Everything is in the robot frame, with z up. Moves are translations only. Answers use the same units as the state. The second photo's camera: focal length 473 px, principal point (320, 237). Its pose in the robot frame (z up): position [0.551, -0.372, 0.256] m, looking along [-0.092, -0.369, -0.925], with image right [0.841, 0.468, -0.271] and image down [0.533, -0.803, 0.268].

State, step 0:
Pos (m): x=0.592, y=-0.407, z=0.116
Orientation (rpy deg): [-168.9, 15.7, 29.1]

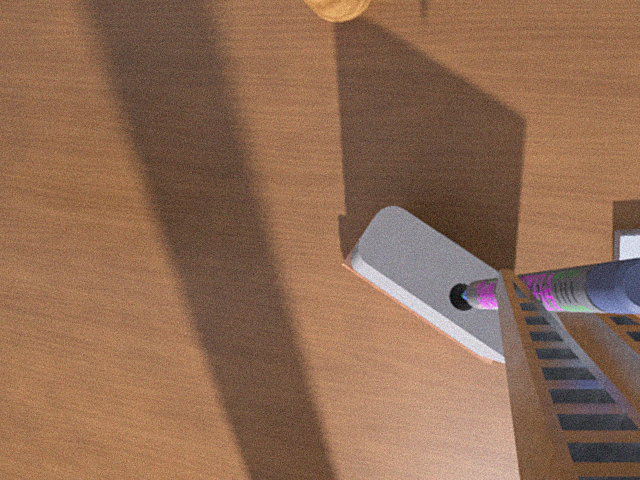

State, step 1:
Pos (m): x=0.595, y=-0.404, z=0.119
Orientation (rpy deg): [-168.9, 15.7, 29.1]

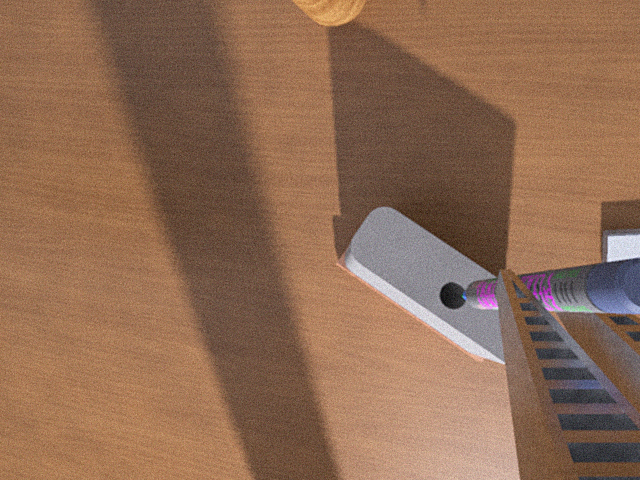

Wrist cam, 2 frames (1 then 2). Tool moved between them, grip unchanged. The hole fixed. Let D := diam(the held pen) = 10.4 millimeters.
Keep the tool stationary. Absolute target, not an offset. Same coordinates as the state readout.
x=0.595, y=-0.404, z=0.119
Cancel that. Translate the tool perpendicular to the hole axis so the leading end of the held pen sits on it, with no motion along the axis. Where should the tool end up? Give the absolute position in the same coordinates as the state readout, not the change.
x=0.595, y=-0.404, z=0.119
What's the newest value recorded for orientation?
[-168.9, 15.7, 29.1]
